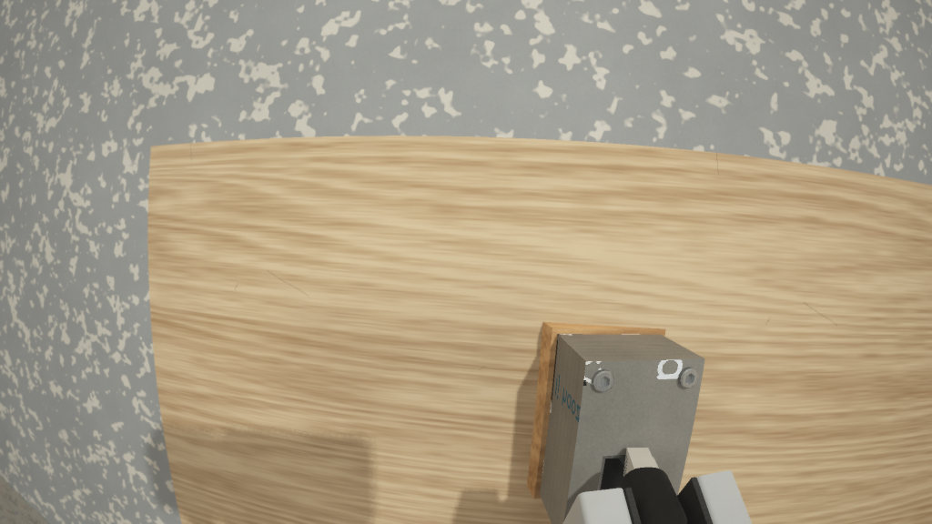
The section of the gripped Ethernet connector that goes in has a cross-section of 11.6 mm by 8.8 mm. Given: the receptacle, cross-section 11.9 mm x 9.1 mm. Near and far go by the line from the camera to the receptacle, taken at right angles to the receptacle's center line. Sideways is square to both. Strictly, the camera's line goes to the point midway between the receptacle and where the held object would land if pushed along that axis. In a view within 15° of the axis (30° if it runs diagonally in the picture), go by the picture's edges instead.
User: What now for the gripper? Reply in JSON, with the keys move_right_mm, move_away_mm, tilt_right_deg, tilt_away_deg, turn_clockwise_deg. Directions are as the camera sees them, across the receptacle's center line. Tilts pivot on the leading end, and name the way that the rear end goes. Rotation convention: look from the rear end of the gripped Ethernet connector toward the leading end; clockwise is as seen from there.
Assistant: {"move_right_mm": -7.2, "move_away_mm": -0.2, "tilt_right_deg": 9, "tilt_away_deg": 10, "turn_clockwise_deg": 2}
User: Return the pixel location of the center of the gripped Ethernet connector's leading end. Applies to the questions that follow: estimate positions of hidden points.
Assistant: (635, 464)
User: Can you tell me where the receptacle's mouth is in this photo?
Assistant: (612, 474)
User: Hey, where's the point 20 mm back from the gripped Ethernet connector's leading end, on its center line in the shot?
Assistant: (646, 496)
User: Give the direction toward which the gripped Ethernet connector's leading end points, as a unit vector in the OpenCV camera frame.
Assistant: [0.15, -0.06, 0.99]
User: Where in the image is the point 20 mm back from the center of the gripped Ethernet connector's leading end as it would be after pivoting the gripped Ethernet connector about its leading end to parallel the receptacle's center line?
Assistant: (662, 497)
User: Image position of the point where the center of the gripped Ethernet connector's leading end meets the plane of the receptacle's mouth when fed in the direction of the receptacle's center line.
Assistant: (632, 460)
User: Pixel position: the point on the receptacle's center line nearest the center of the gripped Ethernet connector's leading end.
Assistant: (615, 478)
